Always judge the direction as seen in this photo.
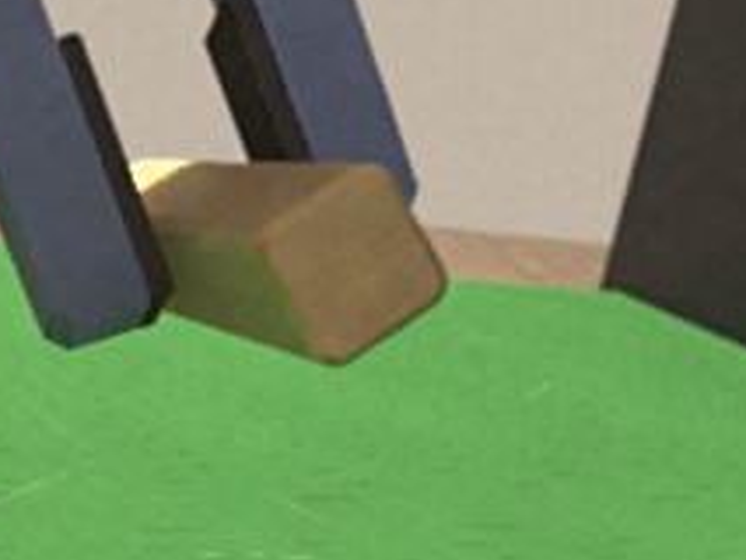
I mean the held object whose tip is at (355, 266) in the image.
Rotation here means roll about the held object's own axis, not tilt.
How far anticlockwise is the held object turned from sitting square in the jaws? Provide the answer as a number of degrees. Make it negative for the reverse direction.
15
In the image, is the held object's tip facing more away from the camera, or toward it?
Toward
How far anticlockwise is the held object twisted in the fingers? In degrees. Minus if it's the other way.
15
